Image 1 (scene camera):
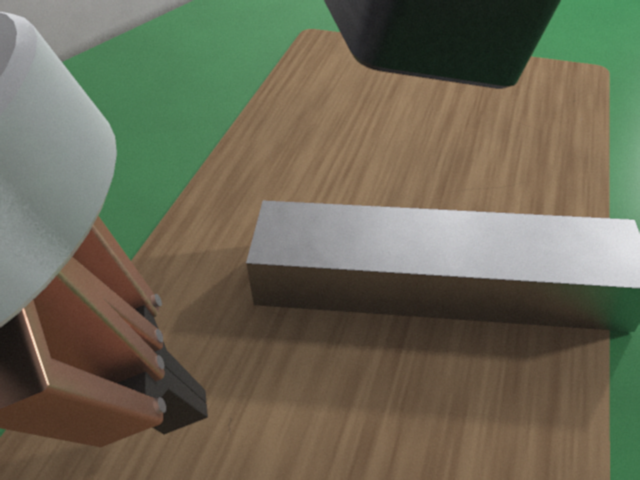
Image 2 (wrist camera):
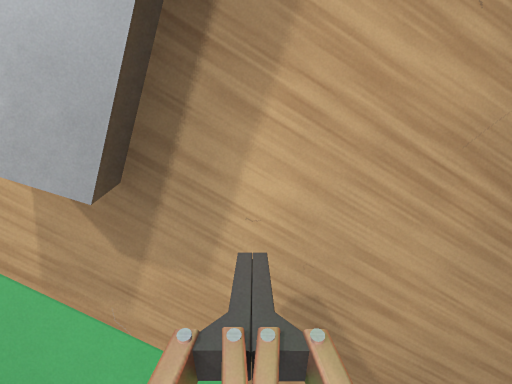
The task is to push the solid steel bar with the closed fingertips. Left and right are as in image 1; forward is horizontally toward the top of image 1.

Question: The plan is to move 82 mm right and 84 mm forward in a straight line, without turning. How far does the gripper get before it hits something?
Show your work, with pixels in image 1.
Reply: Path of the gripper's tip: [184, 411] to [392, 242]
Height above the table: 17 mm to 17 mm
After 71 mm, a finger hits the solid steel bar at [337, 282].
Answer: About 71 mm
